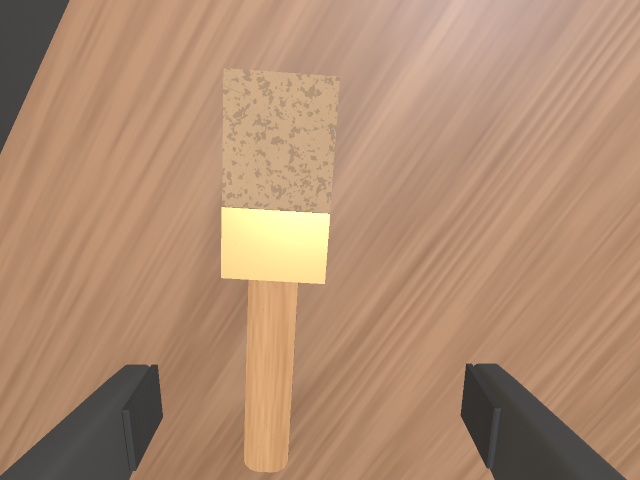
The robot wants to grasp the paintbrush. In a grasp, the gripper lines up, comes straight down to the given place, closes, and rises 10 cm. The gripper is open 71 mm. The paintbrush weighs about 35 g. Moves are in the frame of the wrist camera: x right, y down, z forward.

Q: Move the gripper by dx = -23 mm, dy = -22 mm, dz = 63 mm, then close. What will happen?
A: It's held firmly, and lifts cleanly.

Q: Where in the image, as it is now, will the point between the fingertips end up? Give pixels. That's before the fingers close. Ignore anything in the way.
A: (254, 274)

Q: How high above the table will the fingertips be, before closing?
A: 5 mm

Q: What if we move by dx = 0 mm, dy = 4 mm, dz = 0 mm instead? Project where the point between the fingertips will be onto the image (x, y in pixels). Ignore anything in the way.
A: (312, 408)

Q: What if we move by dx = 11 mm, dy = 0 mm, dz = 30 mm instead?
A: (349, 356)

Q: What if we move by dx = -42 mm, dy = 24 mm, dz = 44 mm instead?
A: (188, 418)

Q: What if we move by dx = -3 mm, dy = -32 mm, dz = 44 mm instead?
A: (305, 249)

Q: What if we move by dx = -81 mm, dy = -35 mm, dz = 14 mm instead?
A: (9, 240)
